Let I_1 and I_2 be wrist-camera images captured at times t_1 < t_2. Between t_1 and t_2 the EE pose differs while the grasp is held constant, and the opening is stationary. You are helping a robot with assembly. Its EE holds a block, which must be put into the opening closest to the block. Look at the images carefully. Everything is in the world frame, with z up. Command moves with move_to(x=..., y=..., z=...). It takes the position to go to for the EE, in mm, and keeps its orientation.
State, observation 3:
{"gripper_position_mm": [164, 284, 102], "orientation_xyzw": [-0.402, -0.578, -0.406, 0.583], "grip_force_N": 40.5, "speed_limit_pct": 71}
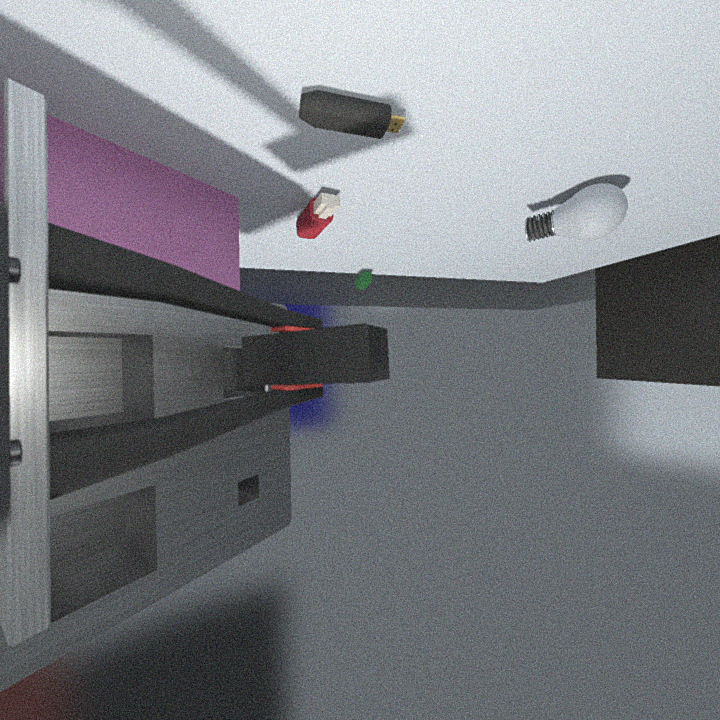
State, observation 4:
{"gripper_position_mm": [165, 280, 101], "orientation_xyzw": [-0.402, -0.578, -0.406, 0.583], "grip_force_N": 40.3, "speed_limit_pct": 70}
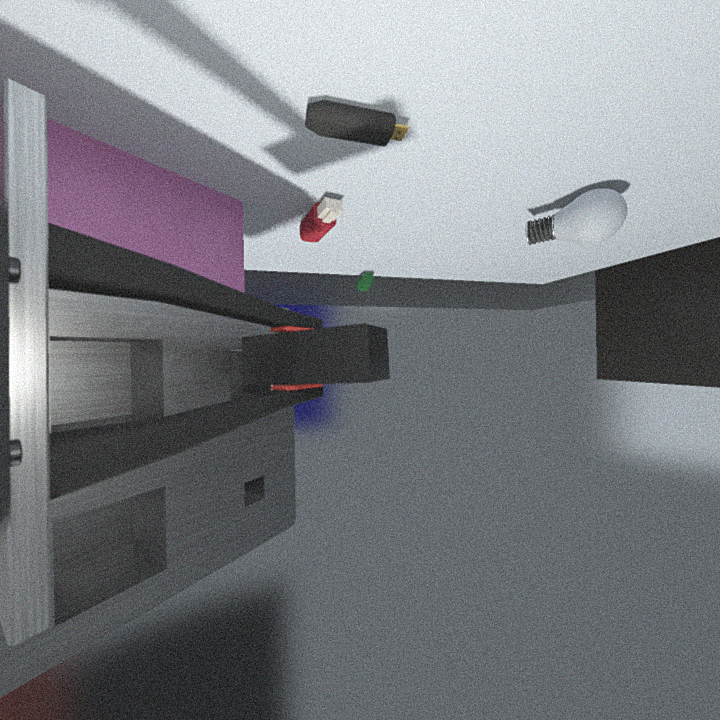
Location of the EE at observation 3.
[164, 284, 102]

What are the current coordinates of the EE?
[165, 280, 101]

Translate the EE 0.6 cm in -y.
move_to(x=165, y=274, z=101)
